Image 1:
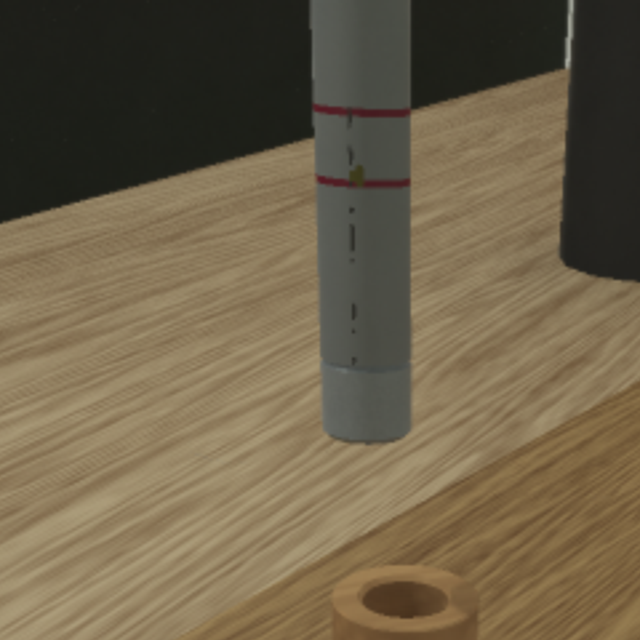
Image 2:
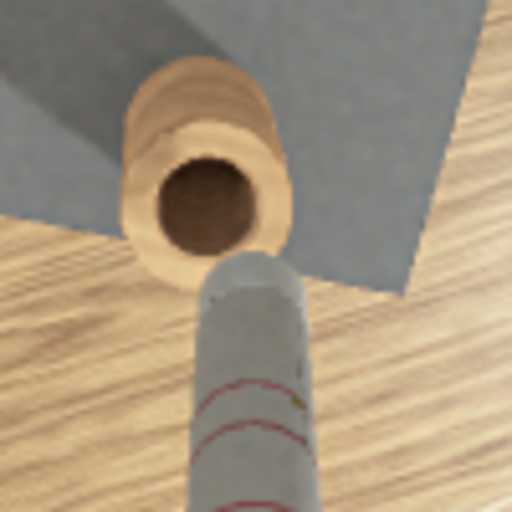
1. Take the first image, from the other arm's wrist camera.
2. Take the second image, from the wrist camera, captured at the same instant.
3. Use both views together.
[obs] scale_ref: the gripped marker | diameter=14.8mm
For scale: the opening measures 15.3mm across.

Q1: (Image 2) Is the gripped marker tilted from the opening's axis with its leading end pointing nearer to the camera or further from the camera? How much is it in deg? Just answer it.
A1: 4° nearer
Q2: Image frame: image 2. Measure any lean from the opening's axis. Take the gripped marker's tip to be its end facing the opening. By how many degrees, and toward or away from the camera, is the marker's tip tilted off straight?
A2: 4 degrees, toward the camera.
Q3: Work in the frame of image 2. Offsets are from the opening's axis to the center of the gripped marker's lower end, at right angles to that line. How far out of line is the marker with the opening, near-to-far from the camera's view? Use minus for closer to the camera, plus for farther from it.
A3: +4.7 mm
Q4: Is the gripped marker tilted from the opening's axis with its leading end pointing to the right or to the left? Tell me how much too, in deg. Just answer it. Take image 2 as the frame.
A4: 3° right
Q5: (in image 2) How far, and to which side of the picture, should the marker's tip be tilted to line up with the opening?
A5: 3° to the left
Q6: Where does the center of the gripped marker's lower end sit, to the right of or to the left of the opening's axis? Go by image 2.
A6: Right
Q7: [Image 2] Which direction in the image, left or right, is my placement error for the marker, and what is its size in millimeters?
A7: Right, 4.9 mm
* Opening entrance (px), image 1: (406, 595)
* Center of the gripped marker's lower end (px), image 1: (367, 434)
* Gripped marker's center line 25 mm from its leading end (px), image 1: (365, 282)
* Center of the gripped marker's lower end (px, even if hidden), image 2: (251, 299)
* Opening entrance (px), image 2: (206, 209)
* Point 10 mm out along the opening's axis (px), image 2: (208, 228)
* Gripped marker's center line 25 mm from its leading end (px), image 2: (252, 379)
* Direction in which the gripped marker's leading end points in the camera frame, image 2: [0.06, -0.54, 0.84]
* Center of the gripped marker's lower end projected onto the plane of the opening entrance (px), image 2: (242, 235)
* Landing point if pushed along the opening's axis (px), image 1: (367, 595)
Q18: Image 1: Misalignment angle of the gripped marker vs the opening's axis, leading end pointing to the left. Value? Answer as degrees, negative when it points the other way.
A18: -1
